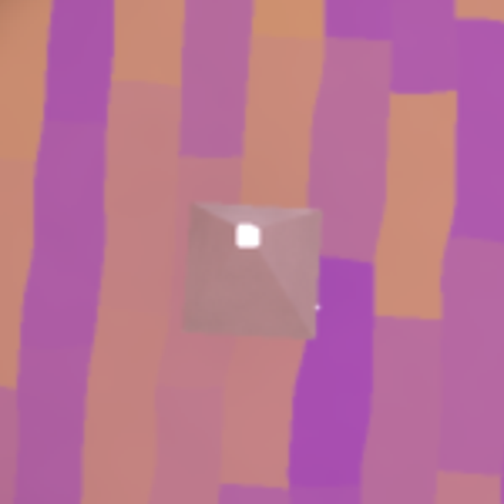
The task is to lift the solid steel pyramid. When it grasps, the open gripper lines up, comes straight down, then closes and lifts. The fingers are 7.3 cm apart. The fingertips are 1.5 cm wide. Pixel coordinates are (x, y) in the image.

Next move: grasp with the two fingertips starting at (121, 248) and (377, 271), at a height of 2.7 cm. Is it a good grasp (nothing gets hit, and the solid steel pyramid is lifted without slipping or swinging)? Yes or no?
Yes
